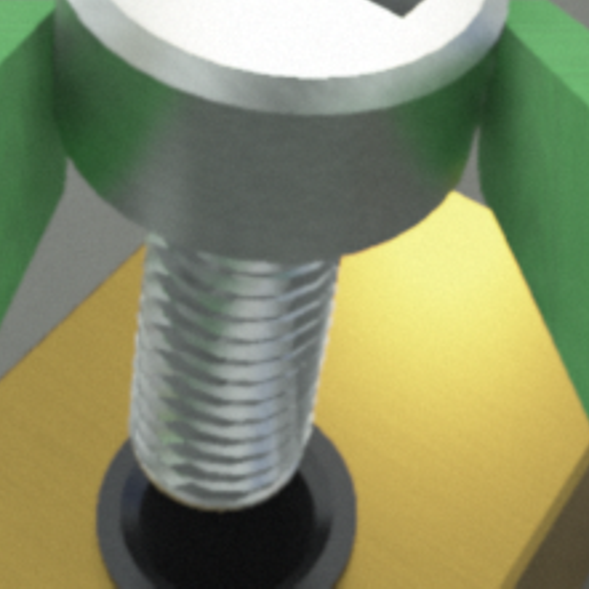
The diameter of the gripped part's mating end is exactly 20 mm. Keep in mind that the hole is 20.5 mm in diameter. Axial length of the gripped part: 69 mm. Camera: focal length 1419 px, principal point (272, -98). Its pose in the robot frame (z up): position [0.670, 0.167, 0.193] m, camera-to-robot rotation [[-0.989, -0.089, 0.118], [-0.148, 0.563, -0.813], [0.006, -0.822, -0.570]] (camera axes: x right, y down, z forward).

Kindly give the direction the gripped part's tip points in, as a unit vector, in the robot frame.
[0.10, 0.01, -0.99]
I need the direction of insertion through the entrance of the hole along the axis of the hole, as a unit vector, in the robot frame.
[0.00, 0.00, -1.00]
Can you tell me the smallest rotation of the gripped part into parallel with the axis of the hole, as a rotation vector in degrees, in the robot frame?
[0, 6, 0]
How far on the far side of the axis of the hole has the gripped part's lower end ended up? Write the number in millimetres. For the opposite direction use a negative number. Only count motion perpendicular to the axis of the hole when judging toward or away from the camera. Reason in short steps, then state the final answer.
Tip at (217, 432), hole at (226, 505)
Gap along the axis ≈ 11.3 mm
Pushed straight in, it lands at (219, 492)
Its miss has a component of 14.0 px away from the camera
Scale that way ≈ 7.95 px/mm
Offset = 14.0 / 7.95 = 1.8 mm
So: 1.8
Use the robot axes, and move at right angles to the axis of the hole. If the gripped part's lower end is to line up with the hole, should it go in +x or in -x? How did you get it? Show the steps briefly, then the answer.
Move right ≈ 0.8 mm, along [-0.98, -0.20, 0.00]
Move away from the camera ≈ -1.8 mm, along [0.20, -0.98, 0.00]
x: 0.8 × -0.98 + -1.8 × 0.2 = -1.1 mm
So: -x
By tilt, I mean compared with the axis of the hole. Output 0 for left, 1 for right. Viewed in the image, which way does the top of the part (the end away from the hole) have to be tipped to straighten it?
0
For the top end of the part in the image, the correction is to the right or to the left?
left
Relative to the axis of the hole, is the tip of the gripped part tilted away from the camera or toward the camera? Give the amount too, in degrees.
1° away
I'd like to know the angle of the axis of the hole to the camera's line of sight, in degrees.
32
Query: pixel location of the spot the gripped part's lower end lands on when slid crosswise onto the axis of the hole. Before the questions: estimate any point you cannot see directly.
(225, 446)
